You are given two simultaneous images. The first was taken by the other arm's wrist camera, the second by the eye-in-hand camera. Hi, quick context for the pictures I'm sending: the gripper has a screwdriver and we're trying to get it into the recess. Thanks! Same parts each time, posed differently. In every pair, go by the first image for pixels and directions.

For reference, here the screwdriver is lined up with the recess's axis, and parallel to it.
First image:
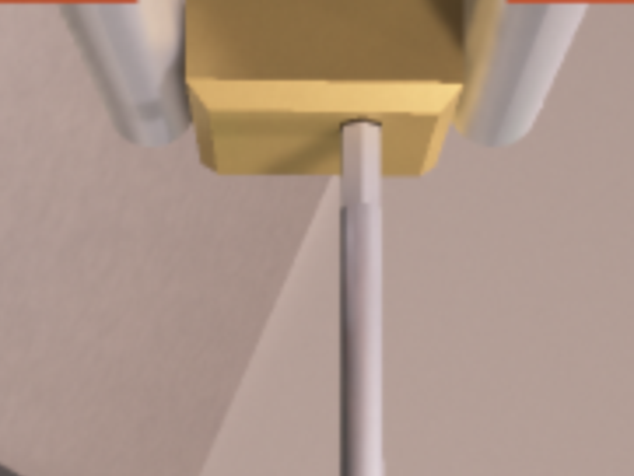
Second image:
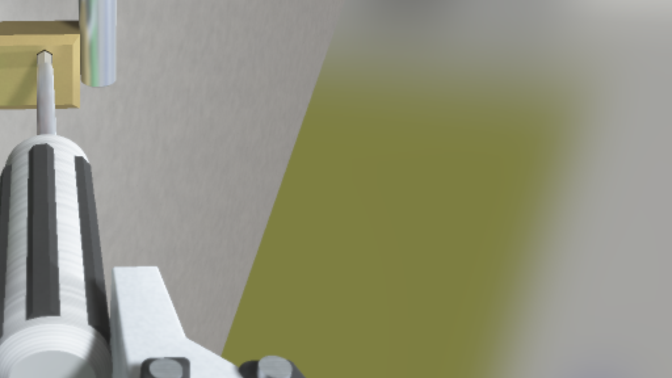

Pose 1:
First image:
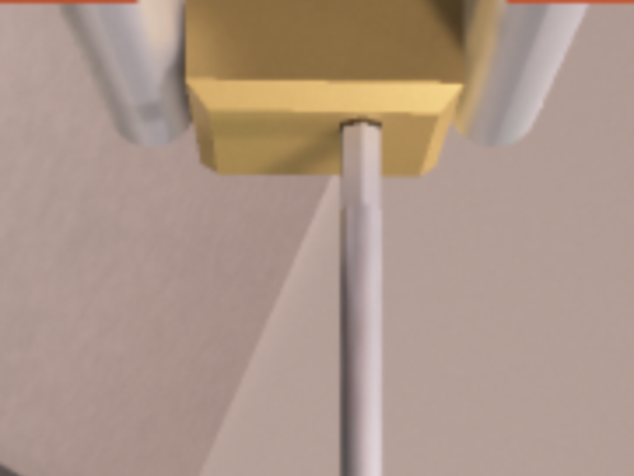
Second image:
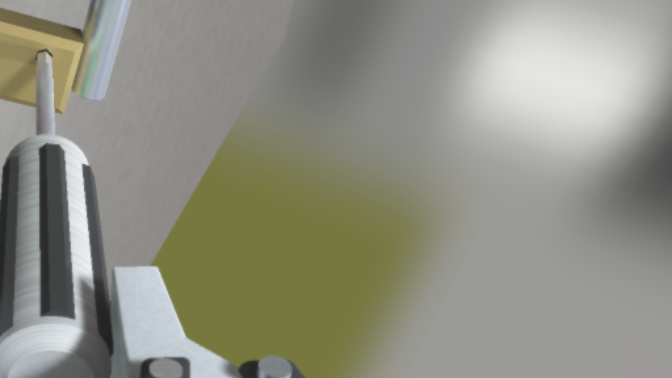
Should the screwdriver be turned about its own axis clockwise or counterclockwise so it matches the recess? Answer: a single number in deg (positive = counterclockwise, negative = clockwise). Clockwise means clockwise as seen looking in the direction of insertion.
0
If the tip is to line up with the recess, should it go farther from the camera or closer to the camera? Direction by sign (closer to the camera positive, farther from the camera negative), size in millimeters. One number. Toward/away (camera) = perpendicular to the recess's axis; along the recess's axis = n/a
+0.3

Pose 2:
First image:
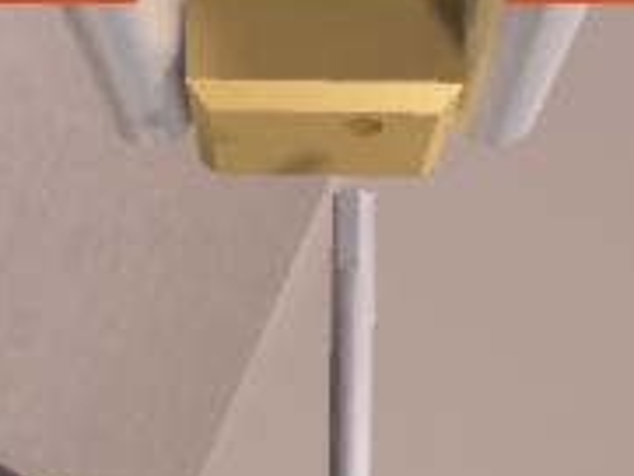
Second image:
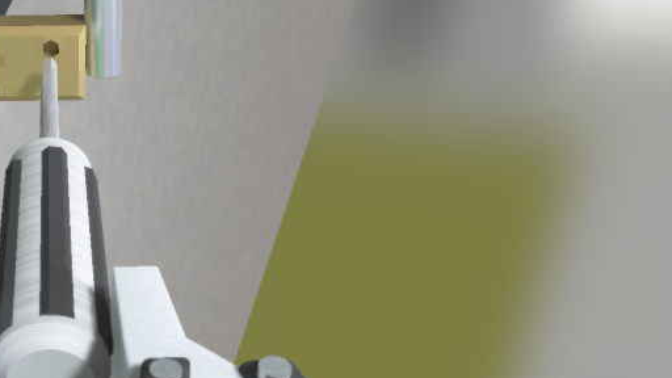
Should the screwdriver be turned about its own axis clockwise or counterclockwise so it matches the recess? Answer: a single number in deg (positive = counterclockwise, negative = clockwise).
+15
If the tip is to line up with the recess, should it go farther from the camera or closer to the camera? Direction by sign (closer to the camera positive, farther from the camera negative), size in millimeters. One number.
+2.8
